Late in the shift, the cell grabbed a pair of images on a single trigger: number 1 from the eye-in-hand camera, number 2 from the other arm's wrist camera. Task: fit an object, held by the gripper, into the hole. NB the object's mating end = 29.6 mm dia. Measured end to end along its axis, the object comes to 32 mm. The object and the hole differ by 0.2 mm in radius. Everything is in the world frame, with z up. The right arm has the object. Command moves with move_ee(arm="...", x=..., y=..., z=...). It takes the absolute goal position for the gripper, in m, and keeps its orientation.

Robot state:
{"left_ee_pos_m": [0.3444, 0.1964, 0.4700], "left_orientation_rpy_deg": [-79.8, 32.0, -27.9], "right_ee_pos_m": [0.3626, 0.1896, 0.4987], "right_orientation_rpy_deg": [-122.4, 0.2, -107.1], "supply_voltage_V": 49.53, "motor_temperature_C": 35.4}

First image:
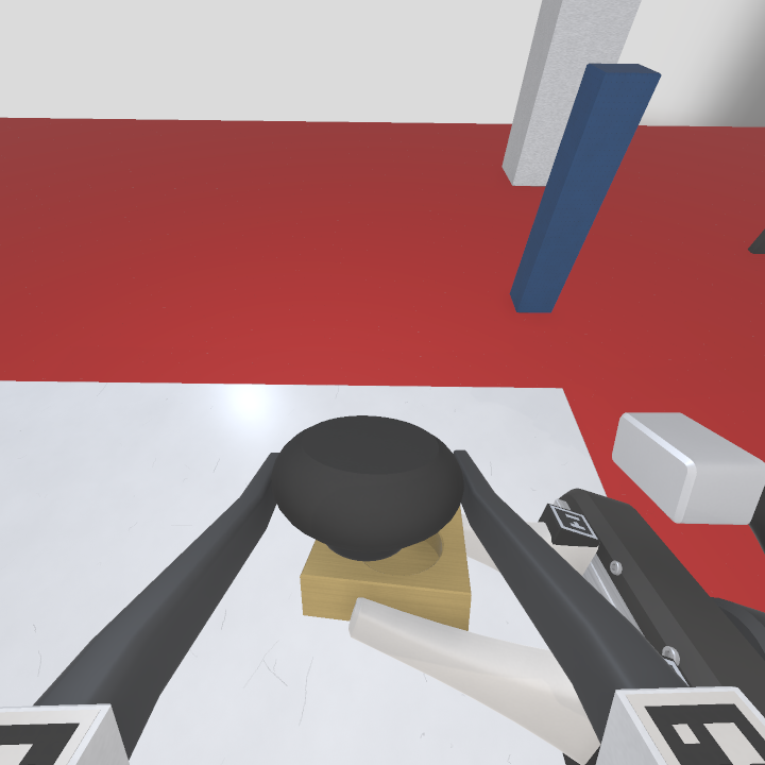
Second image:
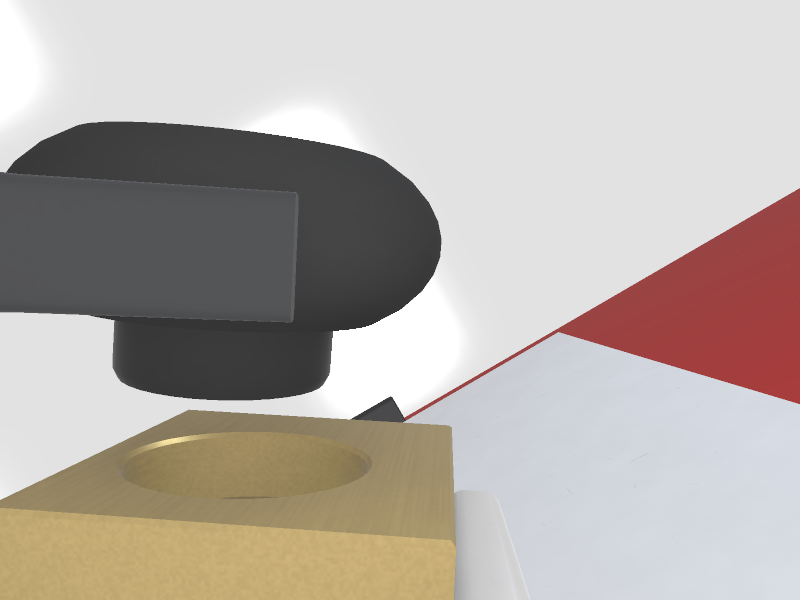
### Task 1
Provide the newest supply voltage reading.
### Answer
49.53 V
